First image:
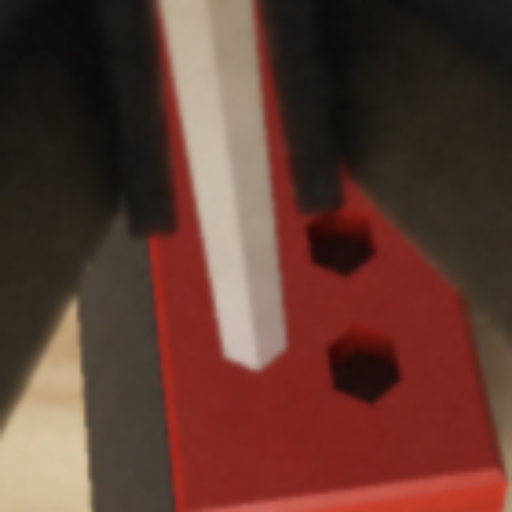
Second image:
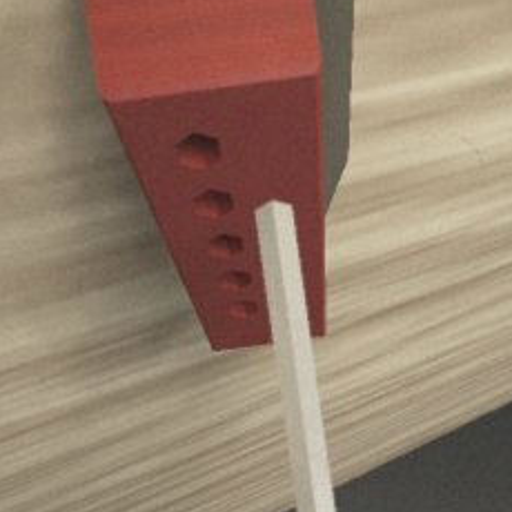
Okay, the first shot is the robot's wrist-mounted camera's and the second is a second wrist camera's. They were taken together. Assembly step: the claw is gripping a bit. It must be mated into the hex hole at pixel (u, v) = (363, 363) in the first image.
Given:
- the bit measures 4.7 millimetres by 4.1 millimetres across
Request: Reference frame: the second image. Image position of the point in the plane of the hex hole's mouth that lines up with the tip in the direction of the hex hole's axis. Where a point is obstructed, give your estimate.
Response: (264, 143)

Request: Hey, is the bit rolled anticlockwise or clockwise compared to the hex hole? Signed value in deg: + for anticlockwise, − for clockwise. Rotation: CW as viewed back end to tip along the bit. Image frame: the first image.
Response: 0

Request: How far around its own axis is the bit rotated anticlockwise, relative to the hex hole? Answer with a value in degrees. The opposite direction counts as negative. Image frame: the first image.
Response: 0

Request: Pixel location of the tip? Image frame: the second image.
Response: (273, 213)

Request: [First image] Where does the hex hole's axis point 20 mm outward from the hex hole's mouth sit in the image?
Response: (361, 245)

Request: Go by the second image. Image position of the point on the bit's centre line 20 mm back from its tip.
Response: (298, 387)

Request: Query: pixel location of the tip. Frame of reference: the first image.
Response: (253, 334)

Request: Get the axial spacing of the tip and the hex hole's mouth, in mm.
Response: 7.9

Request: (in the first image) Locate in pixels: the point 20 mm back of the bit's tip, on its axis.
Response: (237, 218)

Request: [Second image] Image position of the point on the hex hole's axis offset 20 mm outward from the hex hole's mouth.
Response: (224, 328)

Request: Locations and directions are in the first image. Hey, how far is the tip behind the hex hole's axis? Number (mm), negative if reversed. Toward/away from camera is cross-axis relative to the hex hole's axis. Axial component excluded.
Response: -0.5

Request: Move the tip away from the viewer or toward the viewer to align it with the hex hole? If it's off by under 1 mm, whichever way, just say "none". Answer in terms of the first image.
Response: none

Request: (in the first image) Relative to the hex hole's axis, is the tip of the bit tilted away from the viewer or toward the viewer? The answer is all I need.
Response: Away

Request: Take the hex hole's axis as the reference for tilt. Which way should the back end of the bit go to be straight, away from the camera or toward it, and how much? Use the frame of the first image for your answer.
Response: Away from the camera, 2 degrees.

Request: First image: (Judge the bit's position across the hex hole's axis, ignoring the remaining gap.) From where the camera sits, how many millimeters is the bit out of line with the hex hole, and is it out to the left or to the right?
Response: 7.4 mm, to the left

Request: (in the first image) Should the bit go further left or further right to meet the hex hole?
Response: right

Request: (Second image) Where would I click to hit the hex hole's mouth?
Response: (199, 151)

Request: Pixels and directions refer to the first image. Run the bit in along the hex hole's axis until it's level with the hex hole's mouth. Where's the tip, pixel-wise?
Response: (259, 376)
